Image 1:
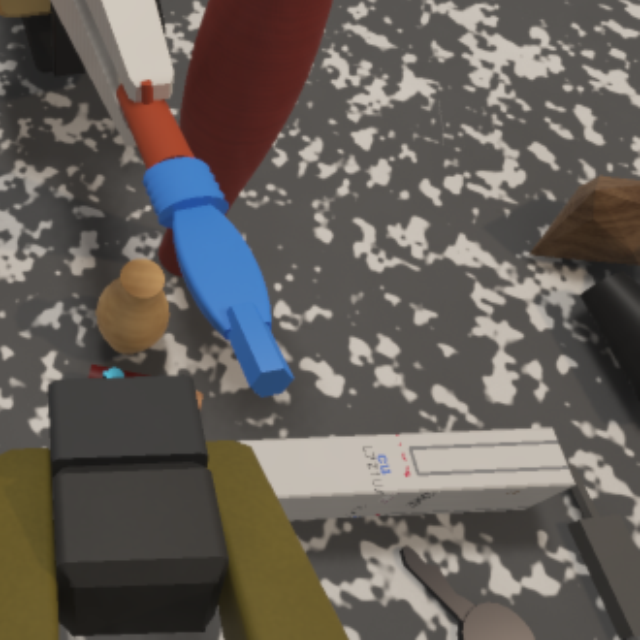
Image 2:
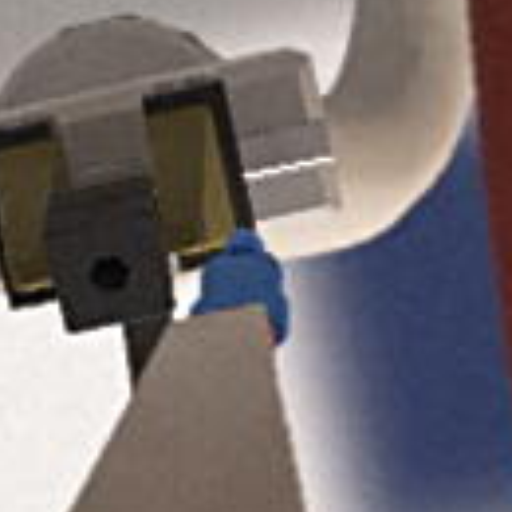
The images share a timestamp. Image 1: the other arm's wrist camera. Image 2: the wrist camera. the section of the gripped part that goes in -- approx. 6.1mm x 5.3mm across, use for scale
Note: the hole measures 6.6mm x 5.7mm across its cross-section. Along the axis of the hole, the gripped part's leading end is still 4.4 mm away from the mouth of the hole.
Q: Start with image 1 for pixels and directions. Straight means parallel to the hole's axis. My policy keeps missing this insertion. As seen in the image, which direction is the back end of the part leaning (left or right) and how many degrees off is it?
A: Left, 7.0 degrees
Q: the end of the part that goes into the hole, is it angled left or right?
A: right
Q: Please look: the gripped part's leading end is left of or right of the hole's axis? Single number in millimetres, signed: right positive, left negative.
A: 20.3
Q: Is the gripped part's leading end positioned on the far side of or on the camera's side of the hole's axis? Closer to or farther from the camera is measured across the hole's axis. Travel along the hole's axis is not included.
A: Far side
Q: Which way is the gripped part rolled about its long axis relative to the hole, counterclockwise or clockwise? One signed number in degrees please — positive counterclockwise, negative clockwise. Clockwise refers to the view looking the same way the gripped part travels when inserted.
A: -5.2
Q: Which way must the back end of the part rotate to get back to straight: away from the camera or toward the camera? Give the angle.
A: Toward the camera, 6.0°
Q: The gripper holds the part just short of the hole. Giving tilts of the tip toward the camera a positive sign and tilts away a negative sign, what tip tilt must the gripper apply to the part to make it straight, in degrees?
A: -6.0°
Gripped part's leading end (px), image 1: (272, 383)
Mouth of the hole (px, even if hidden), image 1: (118, 413)
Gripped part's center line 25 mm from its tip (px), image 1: (215, 261)
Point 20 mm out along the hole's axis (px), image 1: (104, 293)
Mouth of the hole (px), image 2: (109, 274)
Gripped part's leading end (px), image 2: (245, 245)
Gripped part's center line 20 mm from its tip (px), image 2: (242, 276)
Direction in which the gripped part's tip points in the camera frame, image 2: [0.03, -0.20, 0.98]
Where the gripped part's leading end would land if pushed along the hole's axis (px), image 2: (242, 237)
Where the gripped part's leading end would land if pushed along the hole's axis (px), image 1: (280, 412)
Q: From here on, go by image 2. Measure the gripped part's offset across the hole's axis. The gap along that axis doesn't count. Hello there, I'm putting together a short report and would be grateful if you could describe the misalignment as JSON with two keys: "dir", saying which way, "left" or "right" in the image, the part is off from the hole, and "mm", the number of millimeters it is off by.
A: {"dir": "right", "mm": 20.8}
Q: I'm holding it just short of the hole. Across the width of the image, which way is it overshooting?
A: To the right.
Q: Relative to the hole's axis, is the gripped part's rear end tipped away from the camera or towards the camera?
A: Towards
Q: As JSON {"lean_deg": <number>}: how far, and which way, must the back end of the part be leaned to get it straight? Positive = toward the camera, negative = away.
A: {"lean_deg": -6.9}
